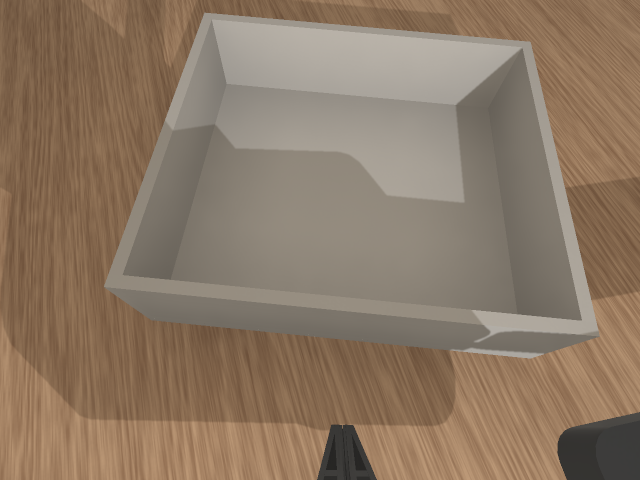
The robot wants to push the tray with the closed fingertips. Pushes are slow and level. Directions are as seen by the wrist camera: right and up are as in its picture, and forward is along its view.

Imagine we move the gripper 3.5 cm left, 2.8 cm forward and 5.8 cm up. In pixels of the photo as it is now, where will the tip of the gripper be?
[240, 245]

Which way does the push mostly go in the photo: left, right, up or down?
up

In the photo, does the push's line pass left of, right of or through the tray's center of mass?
Left of it

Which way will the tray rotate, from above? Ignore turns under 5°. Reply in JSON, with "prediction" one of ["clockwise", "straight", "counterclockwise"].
{"prediction": "clockwise"}

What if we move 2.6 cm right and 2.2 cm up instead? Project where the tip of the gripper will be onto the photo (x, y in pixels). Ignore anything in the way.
[428, 371]

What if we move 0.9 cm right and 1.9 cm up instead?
[369, 380]
